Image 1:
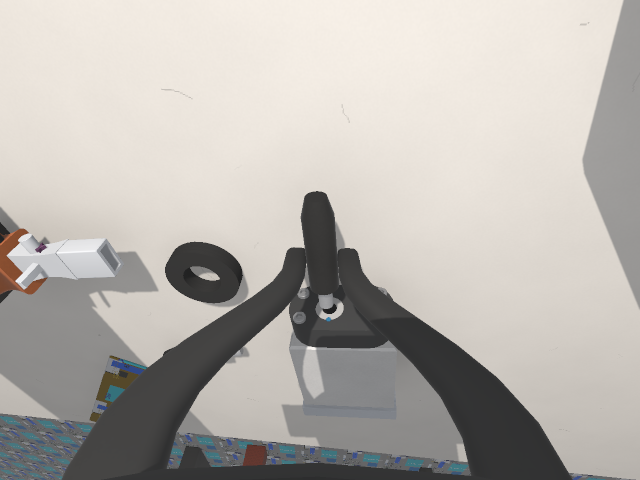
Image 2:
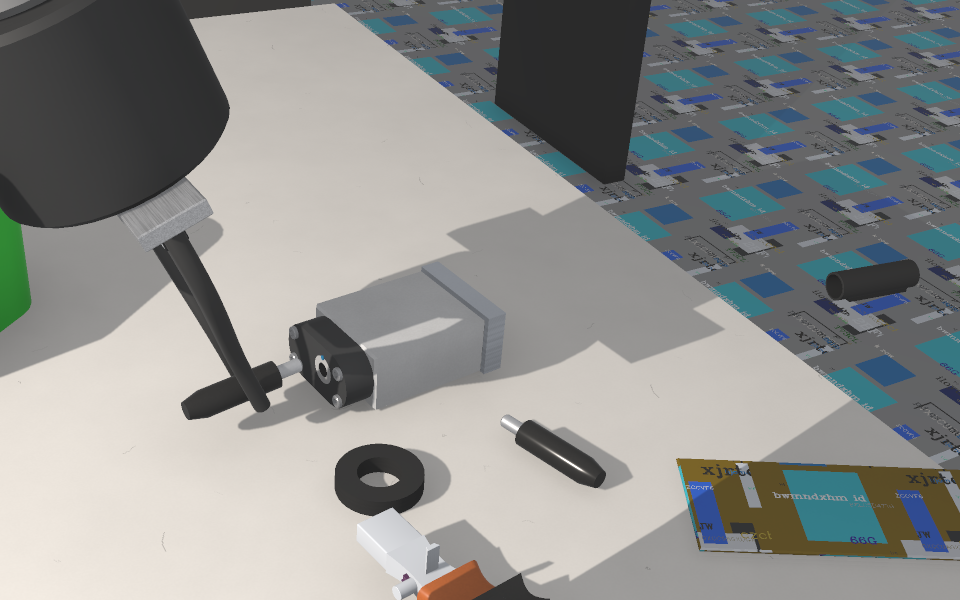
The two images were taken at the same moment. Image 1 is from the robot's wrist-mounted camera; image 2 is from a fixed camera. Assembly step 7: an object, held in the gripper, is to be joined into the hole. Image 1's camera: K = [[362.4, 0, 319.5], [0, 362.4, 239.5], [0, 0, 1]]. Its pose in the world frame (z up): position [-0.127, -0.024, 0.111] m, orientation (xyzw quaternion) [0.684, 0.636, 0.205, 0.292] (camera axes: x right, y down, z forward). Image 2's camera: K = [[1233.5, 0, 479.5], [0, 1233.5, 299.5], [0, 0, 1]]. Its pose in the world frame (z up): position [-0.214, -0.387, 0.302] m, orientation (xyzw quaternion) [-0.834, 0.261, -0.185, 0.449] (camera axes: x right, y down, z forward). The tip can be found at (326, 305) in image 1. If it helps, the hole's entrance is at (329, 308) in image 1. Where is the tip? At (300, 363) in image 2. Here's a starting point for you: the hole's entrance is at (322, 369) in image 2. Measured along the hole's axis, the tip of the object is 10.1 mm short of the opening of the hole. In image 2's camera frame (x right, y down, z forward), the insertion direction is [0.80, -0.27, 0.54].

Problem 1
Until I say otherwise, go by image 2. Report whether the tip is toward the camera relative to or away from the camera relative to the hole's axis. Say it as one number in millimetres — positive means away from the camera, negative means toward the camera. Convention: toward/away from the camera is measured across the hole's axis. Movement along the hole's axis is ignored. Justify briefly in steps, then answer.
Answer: Image 2: tip at (300, 363), hole at (322, 369)
Image 1: tip at (326, 305), hole at (329, 308)
Let g be the gap along the axis, d the offset away from image 2's camera, and s the offset downward in image 2
s ≈ -5.0 mm
In image 2 it looks 7.4 mm out along the axis: 0.91 g + 0.42 d = 7.4
In image 1 it looks -1.0 mm across the axis (right is positive): 0.88 d - 0.48 s = -1.0
Solving: g = 9.9 mm, d = -3.9 mm
Answer: -3.9

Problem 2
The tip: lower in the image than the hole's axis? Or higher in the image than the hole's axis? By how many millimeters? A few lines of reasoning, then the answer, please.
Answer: Tip at (300, 363), hole at (322, 369)
Gap along the axis ≈ 10.1 mm
Pushed straight in, it lands at (322, 356)
Its miss has a component of 12.7 px up in the image
Scale that way ≈ 2.52 px/mm
Offset = 12.7 / 2.52 = 5.0 mm
Answer: higher, 5.0 mm

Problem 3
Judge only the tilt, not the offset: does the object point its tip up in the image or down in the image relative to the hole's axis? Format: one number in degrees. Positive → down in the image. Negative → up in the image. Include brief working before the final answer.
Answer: Tip at (300, 363)
30 mm back along its center line: (231, 392)
If it were straight, that would be at (231, 387)
The difference has a component of 4.6 px down in the image
At about 2.64 px/mm, that's 4.6 / 2.64 = 1.7 mm
Its rear end leans asin(1.7 / 30) = 3° that way, so its tip points up in the image
Answer: -3

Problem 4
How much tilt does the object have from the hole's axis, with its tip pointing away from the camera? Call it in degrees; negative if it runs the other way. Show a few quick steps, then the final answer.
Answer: If it were straight, the object would be seen about 66° from end-on
It's seen about 70° from end-on
Its rear end leans 70 - 66 = 4° away from the camera, so its tip points toward the camera
Answer: -4
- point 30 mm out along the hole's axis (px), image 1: (322, 257)
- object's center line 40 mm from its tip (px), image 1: (317, 219)
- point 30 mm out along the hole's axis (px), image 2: (255, 393)
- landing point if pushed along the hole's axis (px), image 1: (328, 320)
